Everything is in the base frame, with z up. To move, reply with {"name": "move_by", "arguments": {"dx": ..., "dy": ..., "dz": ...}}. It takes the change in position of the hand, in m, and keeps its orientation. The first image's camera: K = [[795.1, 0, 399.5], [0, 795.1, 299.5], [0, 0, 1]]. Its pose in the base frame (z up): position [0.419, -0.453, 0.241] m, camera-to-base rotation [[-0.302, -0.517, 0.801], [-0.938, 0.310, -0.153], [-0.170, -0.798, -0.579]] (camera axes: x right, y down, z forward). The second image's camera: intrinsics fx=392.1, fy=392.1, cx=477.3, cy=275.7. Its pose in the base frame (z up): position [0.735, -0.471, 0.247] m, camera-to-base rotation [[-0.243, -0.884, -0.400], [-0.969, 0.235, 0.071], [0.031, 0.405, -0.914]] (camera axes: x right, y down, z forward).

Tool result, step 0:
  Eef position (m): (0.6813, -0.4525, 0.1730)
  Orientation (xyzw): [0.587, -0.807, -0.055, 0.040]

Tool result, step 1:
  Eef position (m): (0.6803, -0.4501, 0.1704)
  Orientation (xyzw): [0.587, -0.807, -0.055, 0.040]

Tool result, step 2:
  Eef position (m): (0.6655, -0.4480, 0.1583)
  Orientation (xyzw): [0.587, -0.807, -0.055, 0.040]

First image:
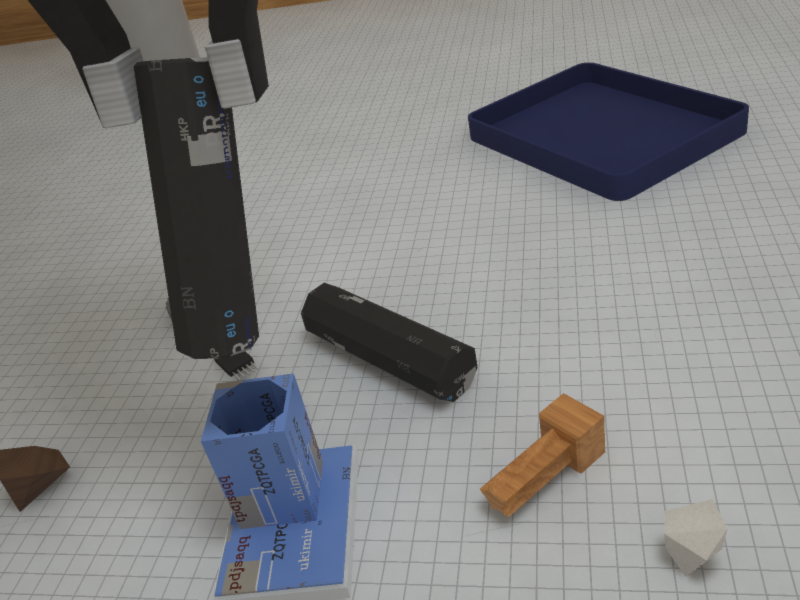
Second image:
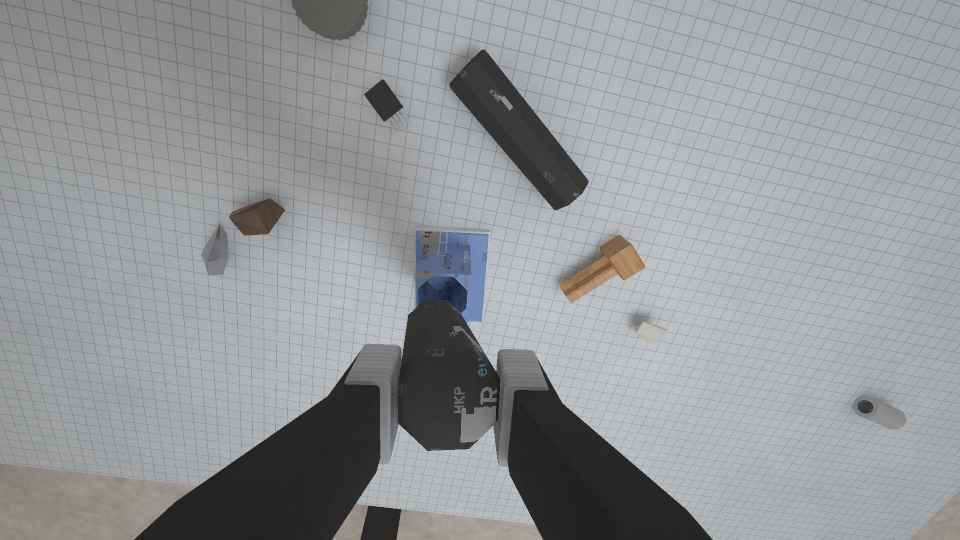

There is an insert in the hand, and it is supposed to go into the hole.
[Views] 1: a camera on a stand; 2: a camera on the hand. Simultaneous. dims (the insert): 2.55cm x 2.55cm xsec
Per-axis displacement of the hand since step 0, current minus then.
(-0.0158, 0.0045, -0.0147)
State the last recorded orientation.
[0.587, -0.807, -0.055, 0.040]
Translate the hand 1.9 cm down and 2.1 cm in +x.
{"name": "move_by", "arguments": {"dx": 0.0210, "dy": 0.0000, "dz": -0.0190}}
